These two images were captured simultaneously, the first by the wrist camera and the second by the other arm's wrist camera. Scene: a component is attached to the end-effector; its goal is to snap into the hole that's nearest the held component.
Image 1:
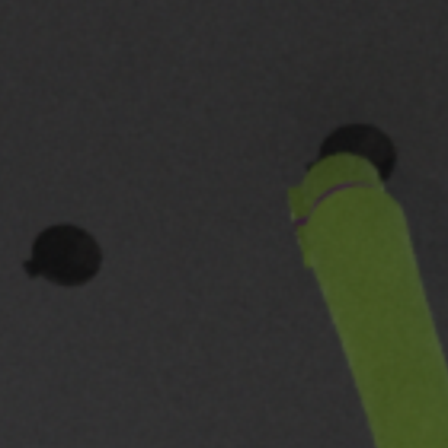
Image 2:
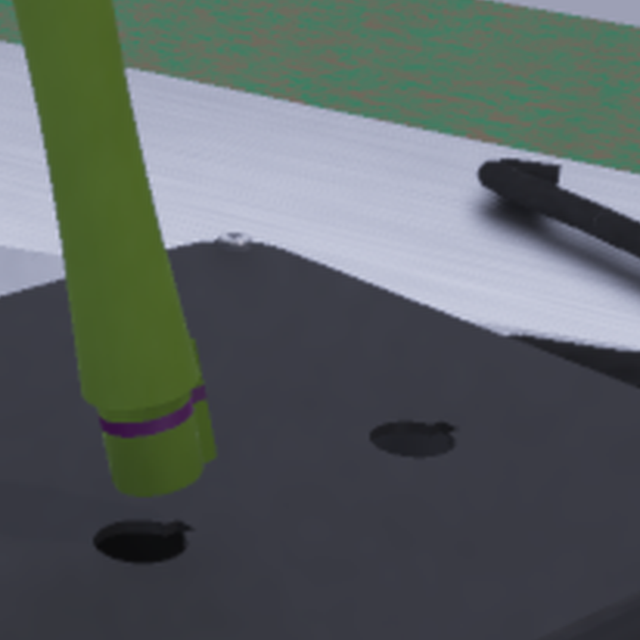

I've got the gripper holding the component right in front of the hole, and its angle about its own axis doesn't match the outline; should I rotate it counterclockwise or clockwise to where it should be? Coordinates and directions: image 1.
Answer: Rotate it 13° counterclockwise.

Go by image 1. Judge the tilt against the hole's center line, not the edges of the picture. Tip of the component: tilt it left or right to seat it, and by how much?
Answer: Right by 11°

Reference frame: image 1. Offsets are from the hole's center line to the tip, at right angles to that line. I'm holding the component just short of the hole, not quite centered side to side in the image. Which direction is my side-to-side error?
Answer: Leftward.

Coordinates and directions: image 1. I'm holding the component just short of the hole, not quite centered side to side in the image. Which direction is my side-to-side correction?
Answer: Rightward.

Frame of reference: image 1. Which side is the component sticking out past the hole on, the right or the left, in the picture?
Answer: left

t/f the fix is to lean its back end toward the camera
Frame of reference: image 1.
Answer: true

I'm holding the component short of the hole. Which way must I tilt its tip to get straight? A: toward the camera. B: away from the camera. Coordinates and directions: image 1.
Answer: B

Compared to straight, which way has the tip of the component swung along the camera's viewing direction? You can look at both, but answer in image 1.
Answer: Toward the camera
